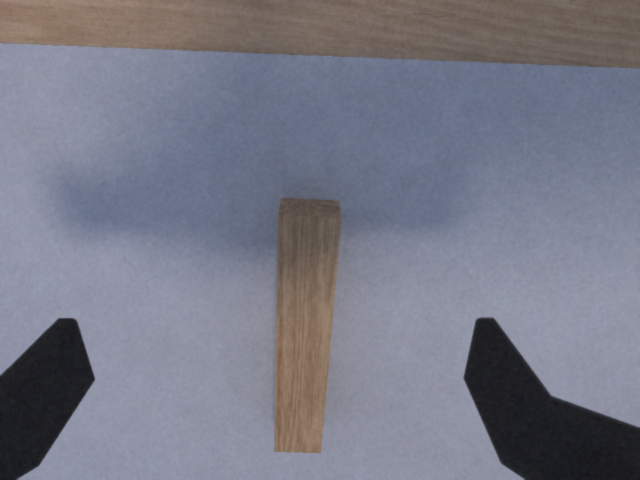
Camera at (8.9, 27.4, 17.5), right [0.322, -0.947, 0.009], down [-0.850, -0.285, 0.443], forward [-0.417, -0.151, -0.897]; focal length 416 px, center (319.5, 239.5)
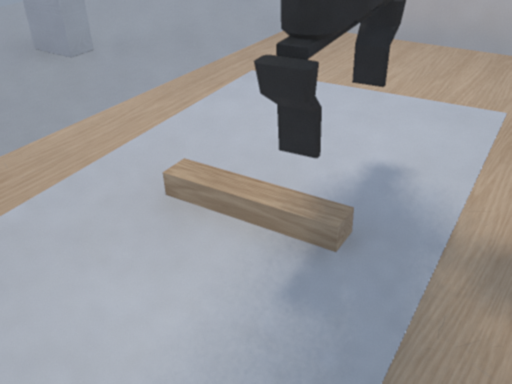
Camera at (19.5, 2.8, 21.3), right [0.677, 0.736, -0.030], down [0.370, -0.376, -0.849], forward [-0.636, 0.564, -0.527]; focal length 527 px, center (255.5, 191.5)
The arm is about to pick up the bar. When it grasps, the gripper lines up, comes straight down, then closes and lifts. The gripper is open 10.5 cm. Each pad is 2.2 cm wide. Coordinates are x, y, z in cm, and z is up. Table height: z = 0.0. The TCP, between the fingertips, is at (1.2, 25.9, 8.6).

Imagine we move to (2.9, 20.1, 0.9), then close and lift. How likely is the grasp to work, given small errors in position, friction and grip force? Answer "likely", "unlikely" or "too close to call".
unlikely
